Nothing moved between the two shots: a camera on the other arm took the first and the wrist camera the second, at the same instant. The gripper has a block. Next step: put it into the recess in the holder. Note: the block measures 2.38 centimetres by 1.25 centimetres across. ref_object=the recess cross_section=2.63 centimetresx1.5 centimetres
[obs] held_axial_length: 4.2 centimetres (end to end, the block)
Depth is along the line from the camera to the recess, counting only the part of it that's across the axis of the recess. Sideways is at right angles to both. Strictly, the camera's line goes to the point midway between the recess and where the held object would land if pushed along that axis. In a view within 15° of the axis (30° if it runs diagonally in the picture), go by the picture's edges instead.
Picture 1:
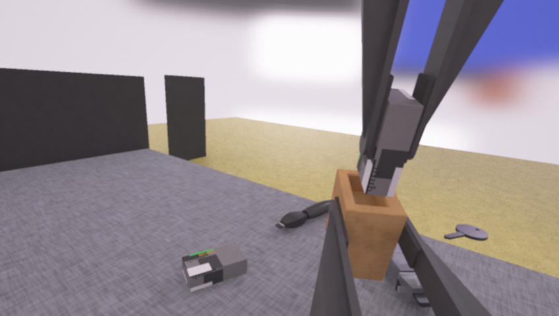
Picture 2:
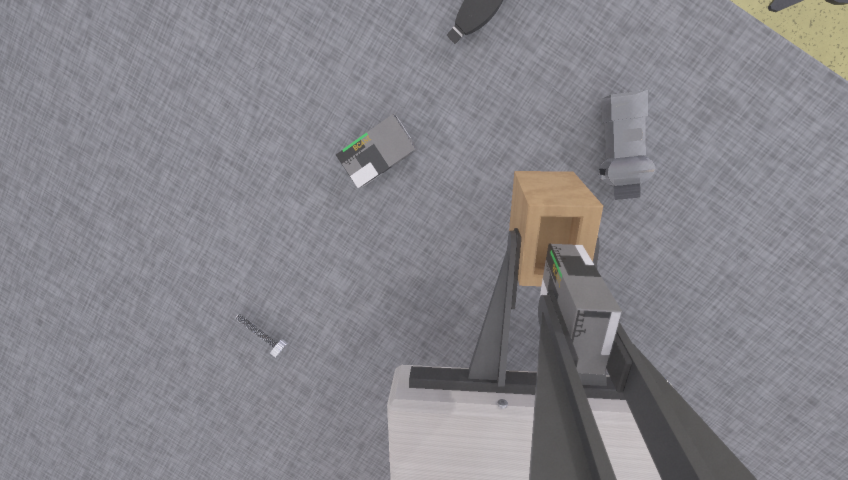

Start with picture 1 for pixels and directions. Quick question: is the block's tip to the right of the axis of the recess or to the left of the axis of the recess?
right
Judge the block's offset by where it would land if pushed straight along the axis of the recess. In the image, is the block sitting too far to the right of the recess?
Yes
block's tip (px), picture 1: (373, 181)
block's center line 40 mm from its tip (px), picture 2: (589, 338)
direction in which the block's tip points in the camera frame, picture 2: [0.08, -0.43, 0.90]
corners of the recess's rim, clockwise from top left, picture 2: (541, 217), (581, 218), (571, 276), (534, 275)
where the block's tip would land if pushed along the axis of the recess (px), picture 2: (555, 260)
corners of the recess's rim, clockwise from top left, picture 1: (347, 173), (374, 176), (387, 206), (356, 203)
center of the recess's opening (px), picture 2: (556, 247)
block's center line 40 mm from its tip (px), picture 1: (395, 100)
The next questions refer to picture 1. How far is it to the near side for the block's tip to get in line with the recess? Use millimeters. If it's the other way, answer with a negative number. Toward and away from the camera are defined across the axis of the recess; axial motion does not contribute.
-5.4
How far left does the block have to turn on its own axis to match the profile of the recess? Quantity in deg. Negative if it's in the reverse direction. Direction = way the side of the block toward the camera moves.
-1
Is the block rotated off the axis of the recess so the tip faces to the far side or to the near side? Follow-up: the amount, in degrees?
0°
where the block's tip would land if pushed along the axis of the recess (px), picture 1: (369, 195)
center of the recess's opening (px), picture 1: (366, 188)
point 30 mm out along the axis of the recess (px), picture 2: (575, 288)
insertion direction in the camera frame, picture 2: [0.08, -0.43, 0.90]
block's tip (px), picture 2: (560, 271)
